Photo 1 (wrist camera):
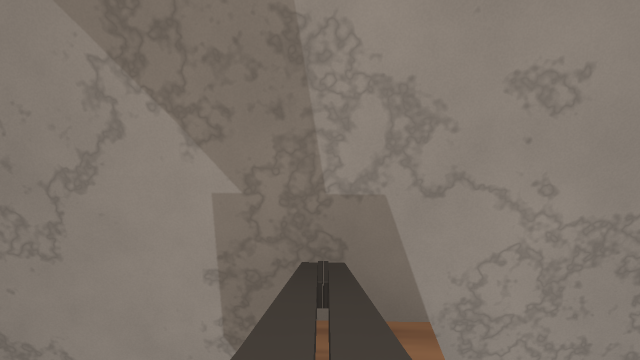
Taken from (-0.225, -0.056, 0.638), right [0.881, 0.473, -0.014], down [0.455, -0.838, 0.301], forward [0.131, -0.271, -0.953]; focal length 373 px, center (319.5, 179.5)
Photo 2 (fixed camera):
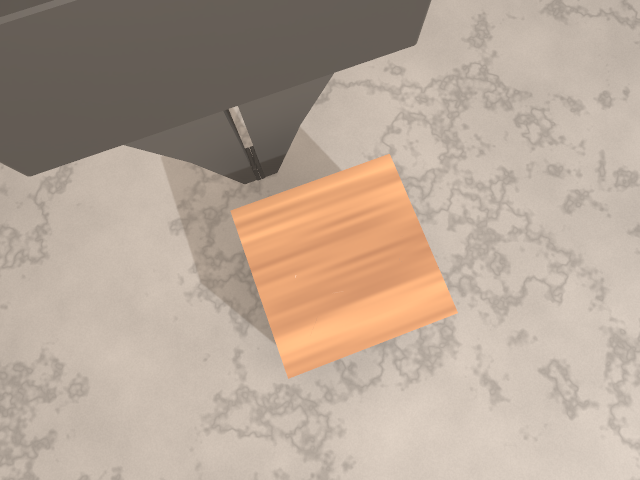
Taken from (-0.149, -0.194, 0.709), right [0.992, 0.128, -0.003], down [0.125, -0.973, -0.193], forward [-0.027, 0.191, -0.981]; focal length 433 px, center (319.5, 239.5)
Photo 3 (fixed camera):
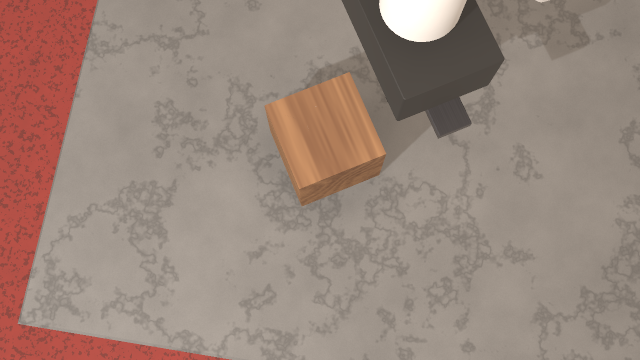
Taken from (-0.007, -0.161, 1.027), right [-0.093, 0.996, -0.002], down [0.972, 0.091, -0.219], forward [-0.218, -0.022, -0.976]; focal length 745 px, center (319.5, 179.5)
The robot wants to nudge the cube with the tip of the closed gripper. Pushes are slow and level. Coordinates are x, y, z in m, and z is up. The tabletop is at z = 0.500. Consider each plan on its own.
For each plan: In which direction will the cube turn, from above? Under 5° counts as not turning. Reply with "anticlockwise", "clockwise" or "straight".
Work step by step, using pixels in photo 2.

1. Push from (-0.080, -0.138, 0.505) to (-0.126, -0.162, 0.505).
Center of mass: (338, 271)
Path: (479, 225) to (377, 263)
The line of the push goes through the center of mass.
That leaves almost no lever to turn it.
Answer: straight

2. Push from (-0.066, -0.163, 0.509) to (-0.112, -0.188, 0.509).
Center of mass: (338, 271)
Path: (509, 280) to (404, 321)
Looking along the push, its line passes 0.030 m left of the center of mass.
Pushing on the left turns it clockwise.
Answer: clockwise

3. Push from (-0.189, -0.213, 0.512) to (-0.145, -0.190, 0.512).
Center of mass: (338, 271)
Path: (226, 356) to (332, 316)
Looking along the push, its line passes 0.016 m right of the center of mass.
Pushing on the right turns it counterclockwise.
Answer: anticlockwise

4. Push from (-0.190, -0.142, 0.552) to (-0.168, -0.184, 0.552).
Center of mass: (338, 271)
Path: (232, 173) to (273, 288)
Looking along the push, its line passes 0.026 m right of the center of mass.
Pushing on the right turns it counterclockwise.
Answer: anticlockwise
